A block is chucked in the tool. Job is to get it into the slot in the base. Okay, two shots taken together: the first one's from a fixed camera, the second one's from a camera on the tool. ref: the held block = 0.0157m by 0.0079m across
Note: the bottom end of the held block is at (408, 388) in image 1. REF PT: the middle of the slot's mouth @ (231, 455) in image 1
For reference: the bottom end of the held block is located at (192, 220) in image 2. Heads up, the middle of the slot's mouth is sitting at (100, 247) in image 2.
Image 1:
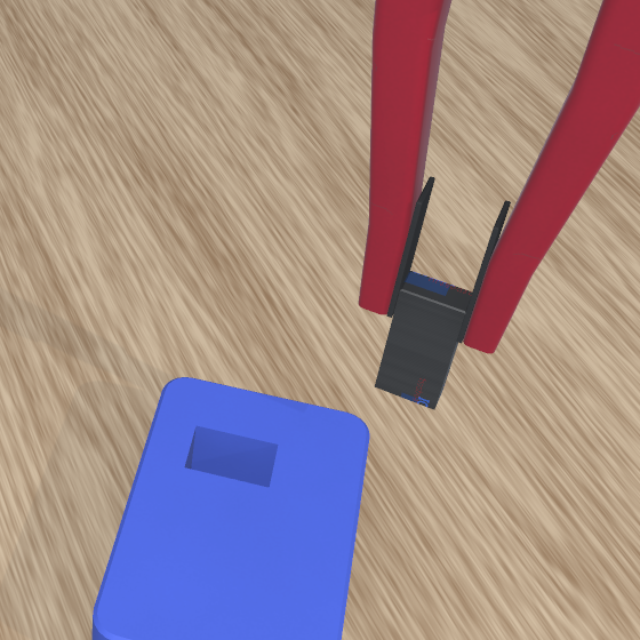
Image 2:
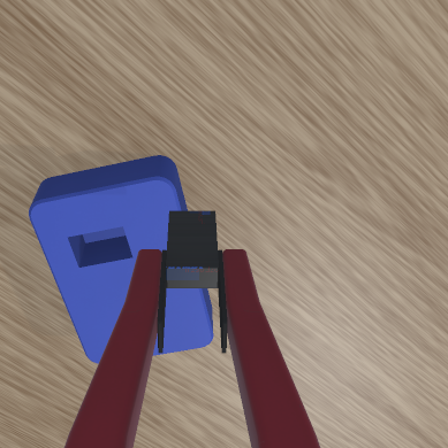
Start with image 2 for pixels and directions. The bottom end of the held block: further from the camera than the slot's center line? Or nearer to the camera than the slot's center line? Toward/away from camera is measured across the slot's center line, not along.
nearer

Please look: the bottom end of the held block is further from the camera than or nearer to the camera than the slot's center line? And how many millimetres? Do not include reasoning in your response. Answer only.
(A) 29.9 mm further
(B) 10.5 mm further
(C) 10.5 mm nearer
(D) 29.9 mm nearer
D

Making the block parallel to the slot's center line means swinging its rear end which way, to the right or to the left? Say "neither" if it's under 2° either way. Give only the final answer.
neither

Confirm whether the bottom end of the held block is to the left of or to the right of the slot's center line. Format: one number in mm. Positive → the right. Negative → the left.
32.1

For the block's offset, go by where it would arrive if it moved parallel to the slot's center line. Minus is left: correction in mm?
-32.1 mm

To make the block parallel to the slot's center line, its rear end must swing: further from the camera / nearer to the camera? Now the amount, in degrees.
0°

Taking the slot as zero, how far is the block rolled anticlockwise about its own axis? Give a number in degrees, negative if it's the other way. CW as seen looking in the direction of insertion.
-12

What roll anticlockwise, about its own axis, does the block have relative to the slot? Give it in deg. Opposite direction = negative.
-12
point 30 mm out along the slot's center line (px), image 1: (243, 381)
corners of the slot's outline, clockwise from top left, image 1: (196, 425), (278, 444), (269, 487), (184, 467)
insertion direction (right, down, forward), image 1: [-0.01, 0.74, 0.67]
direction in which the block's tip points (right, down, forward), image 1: [-0.01, 0.74, 0.67]
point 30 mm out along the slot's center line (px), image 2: (90, 291)
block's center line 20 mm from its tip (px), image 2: (192, 250)
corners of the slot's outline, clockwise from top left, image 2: (67, 237), (122, 226), (133, 257), (79, 267)
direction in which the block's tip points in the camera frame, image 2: [0.00, -0.56, 0.83]
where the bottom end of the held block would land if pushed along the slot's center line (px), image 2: (192, 190)
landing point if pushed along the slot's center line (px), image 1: (392, 443)
